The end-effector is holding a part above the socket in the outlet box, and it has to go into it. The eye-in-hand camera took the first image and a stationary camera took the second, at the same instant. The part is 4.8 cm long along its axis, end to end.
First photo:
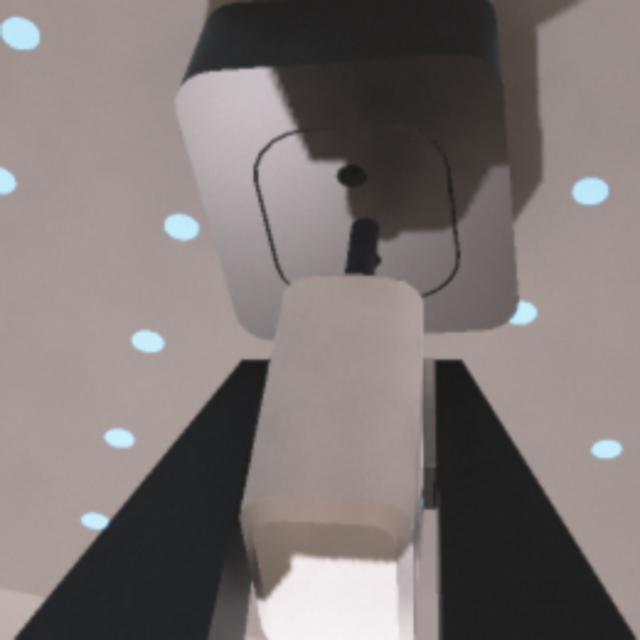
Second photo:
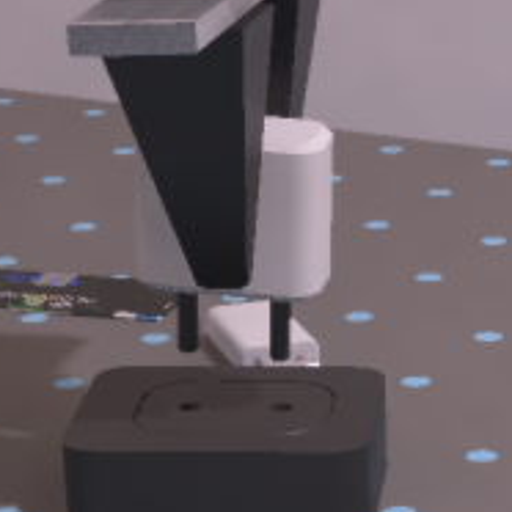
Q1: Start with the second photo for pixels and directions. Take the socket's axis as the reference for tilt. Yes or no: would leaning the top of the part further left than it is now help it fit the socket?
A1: yes

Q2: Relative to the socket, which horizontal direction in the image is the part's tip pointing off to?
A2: Left

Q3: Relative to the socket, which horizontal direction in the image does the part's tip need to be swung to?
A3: Right

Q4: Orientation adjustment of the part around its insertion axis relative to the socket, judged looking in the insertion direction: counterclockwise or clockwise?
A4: counterclockwise

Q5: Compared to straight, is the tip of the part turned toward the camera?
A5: No

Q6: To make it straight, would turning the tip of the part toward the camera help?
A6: Yes

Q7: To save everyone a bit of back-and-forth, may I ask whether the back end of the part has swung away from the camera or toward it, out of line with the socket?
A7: Toward

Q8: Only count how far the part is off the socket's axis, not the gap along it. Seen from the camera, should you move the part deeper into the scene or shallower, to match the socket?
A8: Shallower
